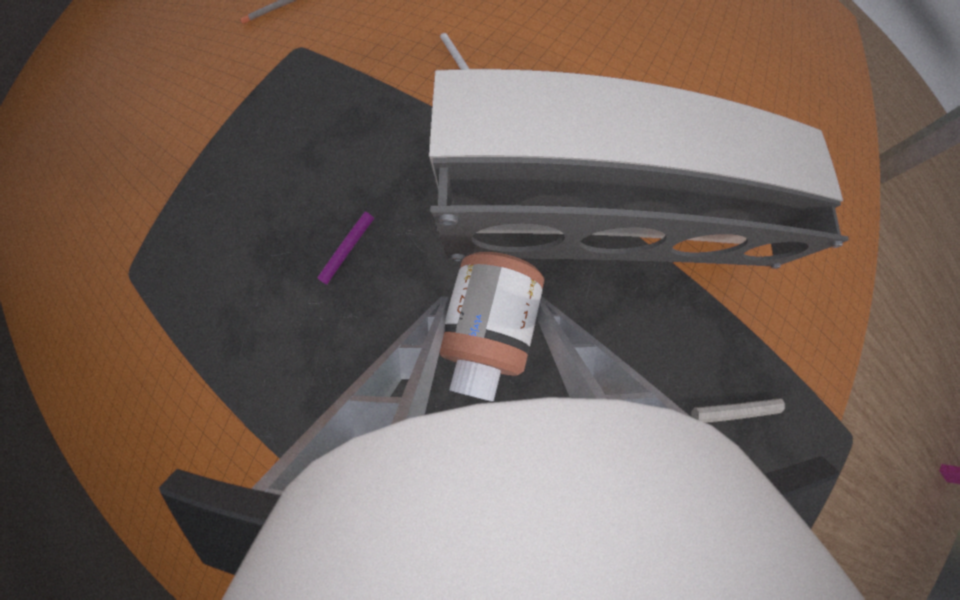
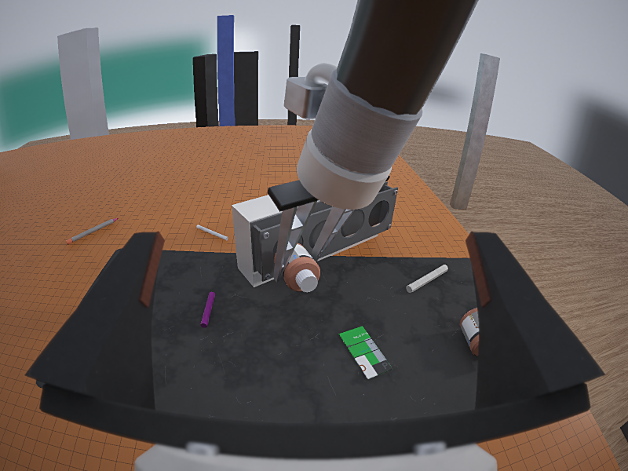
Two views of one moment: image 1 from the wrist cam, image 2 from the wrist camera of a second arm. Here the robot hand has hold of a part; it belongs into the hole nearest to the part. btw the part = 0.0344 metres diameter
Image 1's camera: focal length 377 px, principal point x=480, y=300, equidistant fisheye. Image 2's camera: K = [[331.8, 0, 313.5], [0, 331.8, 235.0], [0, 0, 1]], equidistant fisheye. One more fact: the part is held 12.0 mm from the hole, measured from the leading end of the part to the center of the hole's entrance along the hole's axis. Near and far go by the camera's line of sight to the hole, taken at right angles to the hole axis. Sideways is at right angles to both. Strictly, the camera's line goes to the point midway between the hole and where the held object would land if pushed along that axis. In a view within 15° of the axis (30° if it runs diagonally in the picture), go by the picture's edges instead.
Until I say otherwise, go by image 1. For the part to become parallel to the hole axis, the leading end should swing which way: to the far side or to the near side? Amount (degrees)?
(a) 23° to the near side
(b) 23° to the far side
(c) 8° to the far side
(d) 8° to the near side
d
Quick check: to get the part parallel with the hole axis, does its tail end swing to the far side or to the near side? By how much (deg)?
far side, 8°
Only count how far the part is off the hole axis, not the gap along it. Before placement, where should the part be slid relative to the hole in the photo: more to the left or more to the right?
It should be slid more to the right.
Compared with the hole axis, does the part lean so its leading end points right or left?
right
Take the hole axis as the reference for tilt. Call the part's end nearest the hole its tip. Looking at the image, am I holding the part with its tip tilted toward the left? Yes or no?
No
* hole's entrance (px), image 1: x=518, y=239
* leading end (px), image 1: x=503, y=268
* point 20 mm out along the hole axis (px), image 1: x=519, y=286
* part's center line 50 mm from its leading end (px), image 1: x=473, y=388
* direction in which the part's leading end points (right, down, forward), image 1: [0.25, -0.94, 0.25]
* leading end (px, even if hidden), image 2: x=289, y=256
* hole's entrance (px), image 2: x=288, y=247
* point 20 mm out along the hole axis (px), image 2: x=299, y=257
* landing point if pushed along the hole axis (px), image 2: x=283, y=250
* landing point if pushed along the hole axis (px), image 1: x=503, y=240
